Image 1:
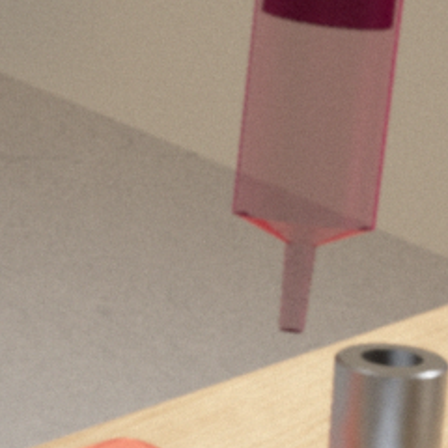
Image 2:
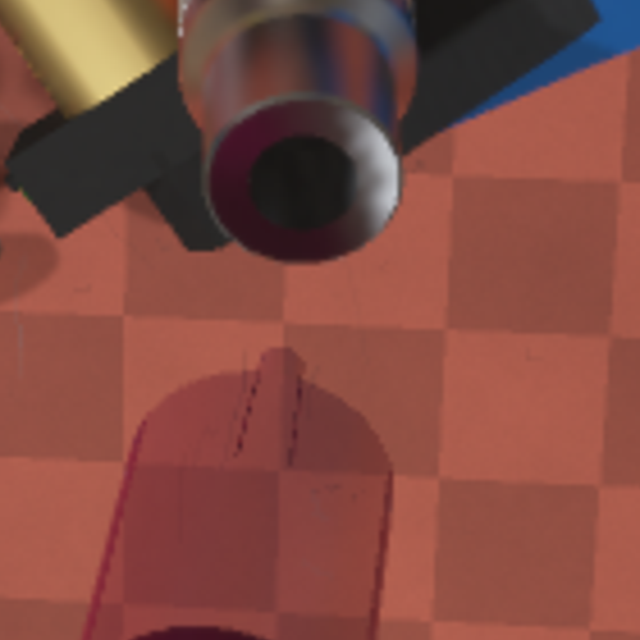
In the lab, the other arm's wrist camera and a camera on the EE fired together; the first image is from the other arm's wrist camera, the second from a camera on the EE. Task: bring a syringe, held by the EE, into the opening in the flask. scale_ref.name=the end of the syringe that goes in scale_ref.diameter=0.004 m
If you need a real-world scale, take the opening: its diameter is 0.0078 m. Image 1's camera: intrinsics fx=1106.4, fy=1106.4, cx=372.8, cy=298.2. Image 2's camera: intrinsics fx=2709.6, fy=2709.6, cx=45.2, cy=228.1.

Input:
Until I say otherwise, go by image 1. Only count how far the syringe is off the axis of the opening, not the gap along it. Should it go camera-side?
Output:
Yes.

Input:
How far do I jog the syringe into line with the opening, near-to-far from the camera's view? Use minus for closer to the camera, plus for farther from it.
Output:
-8.0 mm

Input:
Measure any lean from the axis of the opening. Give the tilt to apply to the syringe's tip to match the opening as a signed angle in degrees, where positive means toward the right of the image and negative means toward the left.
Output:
+3°

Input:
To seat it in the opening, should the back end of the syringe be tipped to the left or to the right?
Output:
left

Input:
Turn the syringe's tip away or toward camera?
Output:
away

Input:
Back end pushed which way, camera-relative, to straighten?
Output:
Toward the camera.

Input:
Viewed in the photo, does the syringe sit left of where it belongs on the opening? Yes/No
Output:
Yes

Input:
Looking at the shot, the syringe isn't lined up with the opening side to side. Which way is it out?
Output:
Left
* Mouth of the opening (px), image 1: [392, 357]
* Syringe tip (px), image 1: [291, 330]
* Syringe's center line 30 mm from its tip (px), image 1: [318, 96]
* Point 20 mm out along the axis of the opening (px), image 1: [405, 195]
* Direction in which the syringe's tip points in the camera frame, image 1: [-0.12, 0.99, 0.11]
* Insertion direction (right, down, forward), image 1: [-0.08, 0.97, 0.23]
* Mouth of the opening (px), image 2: [303, 183]
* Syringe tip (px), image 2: [281, 364]
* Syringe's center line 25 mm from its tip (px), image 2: [241, 580]
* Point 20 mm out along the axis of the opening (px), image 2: [310, 341]
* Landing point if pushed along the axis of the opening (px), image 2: [281, 361]
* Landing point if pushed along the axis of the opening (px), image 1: [290, 333]

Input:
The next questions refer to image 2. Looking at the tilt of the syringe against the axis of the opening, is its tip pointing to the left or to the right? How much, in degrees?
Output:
Right, 7°

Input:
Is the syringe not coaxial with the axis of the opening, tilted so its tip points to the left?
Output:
No

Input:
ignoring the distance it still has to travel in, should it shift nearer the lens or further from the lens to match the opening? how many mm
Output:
nearer the lens, 15.1 mm
